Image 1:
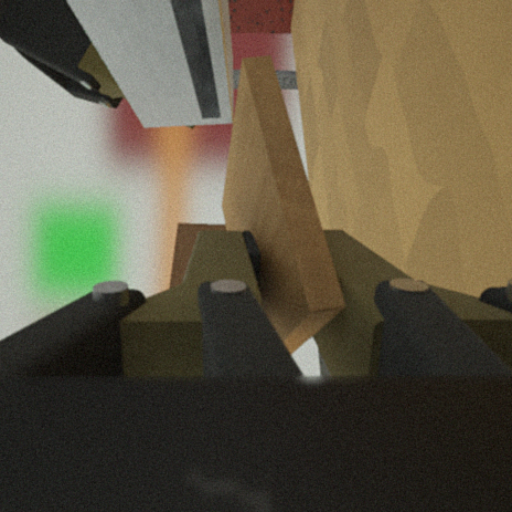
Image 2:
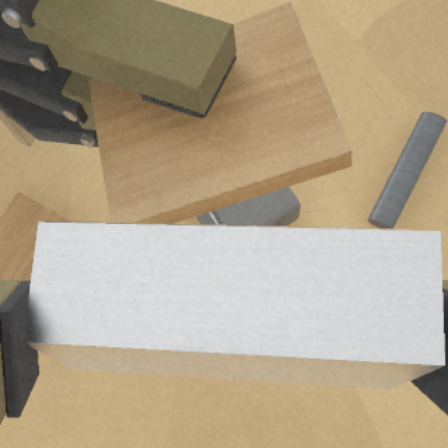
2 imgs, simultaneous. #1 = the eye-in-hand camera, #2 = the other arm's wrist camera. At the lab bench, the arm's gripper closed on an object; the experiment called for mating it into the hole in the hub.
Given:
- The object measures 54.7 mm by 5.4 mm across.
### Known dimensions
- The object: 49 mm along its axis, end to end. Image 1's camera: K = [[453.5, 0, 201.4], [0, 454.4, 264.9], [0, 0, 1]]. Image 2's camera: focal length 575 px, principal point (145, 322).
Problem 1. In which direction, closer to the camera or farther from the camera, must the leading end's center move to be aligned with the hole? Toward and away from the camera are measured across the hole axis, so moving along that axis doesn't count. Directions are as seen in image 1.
farther

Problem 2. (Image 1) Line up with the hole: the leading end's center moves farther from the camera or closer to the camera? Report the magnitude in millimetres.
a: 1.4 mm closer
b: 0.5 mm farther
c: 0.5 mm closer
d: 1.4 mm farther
d

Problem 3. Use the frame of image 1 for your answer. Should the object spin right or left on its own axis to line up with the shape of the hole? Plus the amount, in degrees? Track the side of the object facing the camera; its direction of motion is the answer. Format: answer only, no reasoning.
10° left

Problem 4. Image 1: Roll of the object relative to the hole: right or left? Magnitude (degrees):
10° right

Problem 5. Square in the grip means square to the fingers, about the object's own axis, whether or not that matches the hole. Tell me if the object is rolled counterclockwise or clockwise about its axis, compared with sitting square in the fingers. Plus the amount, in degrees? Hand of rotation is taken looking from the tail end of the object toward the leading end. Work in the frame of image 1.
3° clockwise

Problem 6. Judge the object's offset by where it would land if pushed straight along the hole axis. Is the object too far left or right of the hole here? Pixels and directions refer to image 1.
right

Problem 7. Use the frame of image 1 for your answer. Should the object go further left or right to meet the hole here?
left

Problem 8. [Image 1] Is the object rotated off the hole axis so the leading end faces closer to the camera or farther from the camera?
farther

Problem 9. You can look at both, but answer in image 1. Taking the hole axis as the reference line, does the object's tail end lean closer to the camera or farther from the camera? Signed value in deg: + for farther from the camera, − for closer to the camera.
-16

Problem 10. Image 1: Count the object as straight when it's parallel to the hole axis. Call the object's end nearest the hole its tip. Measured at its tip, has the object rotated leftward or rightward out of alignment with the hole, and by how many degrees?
Leftward, 10°

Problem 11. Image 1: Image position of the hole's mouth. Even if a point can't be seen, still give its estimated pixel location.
(201, 73)

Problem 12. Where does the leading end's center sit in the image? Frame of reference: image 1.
(240, 147)

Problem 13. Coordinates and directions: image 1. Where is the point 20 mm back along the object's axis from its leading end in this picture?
(257, 220)

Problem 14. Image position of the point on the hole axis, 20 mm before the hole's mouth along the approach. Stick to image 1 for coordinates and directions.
(202, 151)

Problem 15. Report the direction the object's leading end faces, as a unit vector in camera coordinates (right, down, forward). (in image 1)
[-0.17, -0.92, 0.36]

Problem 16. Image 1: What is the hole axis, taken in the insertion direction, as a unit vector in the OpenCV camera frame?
[-0.01, -1.00, 0.09]

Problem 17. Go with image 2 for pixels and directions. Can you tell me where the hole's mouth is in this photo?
(228, 268)

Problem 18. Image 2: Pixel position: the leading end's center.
(228, 199)

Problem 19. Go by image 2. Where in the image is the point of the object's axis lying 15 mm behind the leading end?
(215, 148)

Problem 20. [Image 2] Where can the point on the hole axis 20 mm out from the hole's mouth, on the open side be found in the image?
(233, 177)

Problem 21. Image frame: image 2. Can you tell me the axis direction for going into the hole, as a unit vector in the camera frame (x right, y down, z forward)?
[-0.08, 0.97, -0.22]

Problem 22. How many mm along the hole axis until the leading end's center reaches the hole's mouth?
19.6 mm

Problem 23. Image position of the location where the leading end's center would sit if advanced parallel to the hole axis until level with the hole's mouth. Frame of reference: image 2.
(224, 282)

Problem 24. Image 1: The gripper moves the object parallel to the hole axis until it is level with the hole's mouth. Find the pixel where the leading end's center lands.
(239, 69)

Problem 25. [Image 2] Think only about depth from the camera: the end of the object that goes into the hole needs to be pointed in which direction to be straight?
Away from the camera

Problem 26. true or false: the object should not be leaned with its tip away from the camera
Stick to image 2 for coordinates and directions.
false

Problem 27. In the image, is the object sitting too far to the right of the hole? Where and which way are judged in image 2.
No

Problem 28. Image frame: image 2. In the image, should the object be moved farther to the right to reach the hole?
Yes
